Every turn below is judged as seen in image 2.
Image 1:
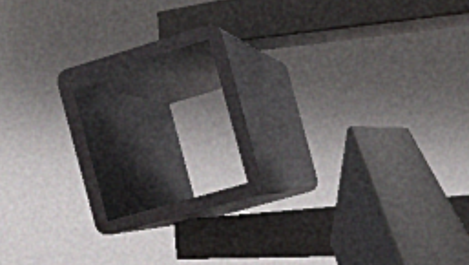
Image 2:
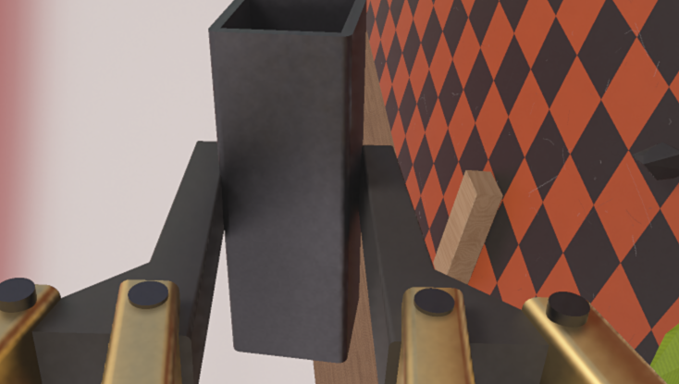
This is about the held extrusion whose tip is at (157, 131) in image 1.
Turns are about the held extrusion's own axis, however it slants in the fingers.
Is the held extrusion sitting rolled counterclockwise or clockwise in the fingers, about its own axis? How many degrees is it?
10 degrees clockwise
